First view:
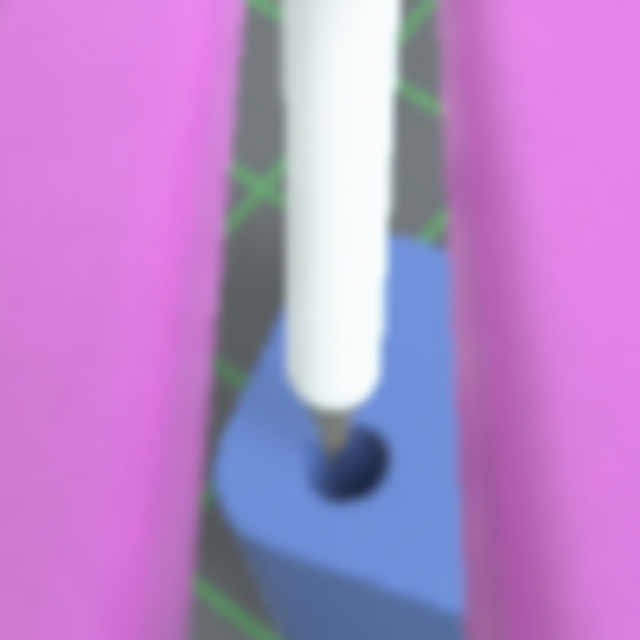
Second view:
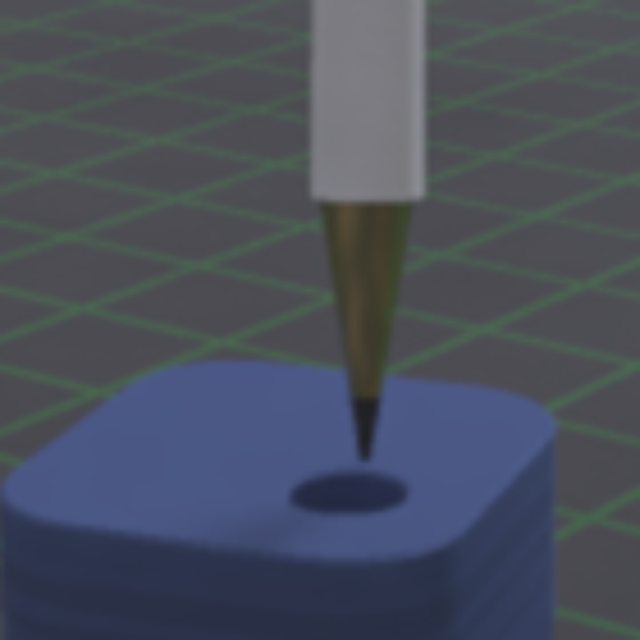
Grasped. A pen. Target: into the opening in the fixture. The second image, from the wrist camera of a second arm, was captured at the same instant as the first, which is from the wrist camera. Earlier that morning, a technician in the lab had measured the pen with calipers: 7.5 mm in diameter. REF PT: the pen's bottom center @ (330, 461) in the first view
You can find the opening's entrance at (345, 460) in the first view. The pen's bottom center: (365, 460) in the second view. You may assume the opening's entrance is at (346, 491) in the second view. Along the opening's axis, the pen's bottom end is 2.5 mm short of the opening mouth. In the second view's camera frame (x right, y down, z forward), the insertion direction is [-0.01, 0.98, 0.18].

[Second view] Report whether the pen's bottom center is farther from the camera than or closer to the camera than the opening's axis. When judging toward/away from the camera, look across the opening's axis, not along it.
closer

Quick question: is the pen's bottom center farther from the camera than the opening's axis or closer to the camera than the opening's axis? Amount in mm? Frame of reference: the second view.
closer, 1 mm

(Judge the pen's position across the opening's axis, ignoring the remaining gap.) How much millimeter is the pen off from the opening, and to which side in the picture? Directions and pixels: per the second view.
1 mm to the right

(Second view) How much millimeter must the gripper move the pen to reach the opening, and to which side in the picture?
1 mm to the left

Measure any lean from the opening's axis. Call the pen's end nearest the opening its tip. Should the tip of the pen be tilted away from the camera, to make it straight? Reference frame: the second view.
Yes

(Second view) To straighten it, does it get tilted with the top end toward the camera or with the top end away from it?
Top toward
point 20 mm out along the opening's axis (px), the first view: (309, 353)
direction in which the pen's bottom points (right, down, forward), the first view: [-0.03, 0.65, 0.76]
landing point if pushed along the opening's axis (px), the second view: (365, 496)
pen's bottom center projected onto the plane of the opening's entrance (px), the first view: (335, 473)

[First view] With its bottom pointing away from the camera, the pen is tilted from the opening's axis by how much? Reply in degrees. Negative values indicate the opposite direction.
4

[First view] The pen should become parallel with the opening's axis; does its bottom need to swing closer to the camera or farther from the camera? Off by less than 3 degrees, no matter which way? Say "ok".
closer

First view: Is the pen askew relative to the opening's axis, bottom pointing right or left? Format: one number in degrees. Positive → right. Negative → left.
-9

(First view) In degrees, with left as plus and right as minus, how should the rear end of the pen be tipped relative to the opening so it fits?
+9°
